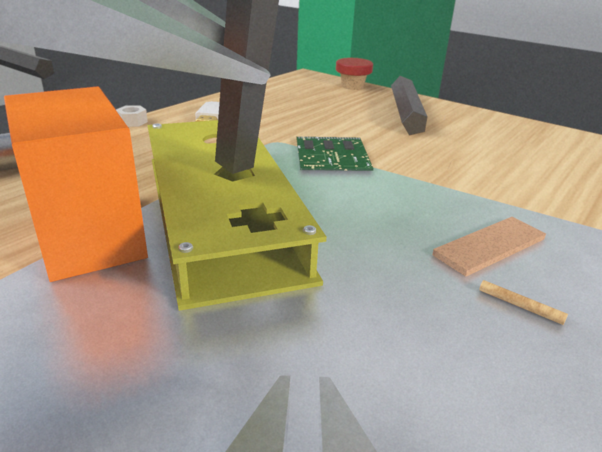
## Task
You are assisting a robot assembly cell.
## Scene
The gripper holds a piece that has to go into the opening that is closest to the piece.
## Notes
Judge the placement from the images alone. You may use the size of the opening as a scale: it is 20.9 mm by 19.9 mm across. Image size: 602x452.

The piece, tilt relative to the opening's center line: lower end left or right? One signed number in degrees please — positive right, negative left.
-6
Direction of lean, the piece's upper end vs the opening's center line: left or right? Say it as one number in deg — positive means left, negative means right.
-6
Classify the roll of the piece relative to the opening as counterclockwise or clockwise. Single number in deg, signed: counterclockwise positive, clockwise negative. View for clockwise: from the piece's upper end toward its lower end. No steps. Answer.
0
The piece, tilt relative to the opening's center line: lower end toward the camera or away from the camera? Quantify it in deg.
18° away
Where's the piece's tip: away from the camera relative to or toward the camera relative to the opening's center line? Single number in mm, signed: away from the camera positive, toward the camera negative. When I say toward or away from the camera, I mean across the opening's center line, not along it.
-0.9
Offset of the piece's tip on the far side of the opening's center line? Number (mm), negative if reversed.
-0.9
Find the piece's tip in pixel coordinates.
(235, 161)
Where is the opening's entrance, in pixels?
(235, 172)
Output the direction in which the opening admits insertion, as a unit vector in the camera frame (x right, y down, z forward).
[-0.04, 0.86, 0.51]
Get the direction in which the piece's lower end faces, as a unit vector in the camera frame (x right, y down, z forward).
[-0.18, 0.66, 0.73]
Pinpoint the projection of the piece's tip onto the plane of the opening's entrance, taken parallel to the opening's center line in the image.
(235, 173)
